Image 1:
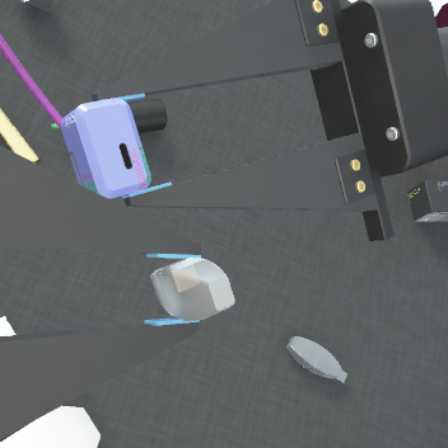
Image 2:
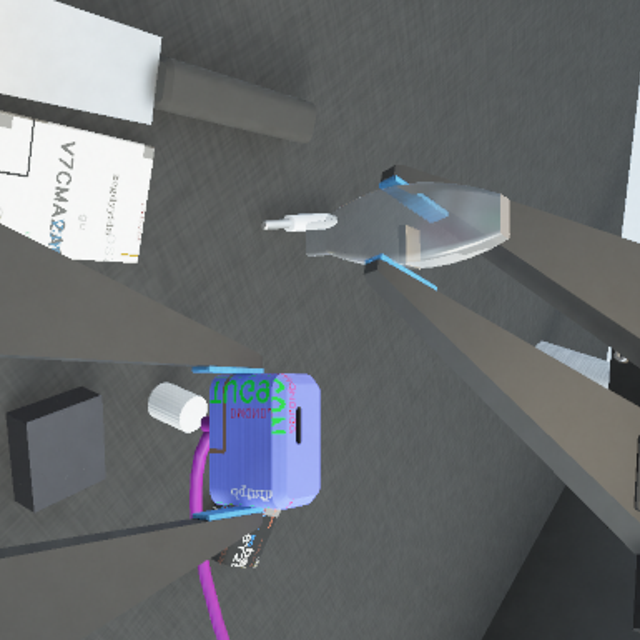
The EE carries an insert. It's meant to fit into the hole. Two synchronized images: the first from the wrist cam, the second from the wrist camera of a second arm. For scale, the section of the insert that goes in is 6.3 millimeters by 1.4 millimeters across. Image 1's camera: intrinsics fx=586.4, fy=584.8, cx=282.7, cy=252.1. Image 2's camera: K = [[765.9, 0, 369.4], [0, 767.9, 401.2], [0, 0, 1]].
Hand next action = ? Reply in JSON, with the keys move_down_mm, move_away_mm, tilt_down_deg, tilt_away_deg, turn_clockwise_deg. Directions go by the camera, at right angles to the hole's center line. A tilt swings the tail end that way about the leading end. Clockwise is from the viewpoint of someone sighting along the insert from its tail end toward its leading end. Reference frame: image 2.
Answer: {"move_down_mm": 33.9, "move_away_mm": -6.4, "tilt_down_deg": 0, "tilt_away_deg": 0, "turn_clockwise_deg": 1}
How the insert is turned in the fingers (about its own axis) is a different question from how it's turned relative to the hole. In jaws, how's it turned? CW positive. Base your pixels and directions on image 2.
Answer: -21°
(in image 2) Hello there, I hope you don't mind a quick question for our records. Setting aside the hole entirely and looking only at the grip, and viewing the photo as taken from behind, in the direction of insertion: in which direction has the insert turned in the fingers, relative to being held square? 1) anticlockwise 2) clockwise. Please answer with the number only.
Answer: 1
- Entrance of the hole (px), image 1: (125, 156)
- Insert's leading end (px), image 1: (155, 284)
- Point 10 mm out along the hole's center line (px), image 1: (139, 150)
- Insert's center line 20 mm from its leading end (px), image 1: (186, 288)
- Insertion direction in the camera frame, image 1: [-0.55, 0.00, 0.83]
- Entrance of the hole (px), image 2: (298, 425)
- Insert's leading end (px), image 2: (307, 239)
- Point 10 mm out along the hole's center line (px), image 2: (346, 426)
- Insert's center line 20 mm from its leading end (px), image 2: (404, 228)
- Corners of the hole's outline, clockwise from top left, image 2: (296, 407), (301, 407), (301, 443), (296, 443)
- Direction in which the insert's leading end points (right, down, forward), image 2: [-0.88, 0.00, 0.47]
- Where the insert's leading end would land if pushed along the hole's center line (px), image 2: (307, 239)
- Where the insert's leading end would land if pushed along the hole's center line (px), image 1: (155, 284)
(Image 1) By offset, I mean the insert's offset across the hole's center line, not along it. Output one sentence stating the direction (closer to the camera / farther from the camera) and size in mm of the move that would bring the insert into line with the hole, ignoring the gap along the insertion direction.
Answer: Move it 3.3 mm closer to the camera.
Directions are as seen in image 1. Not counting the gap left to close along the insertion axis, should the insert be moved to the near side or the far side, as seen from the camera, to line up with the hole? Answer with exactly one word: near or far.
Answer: near
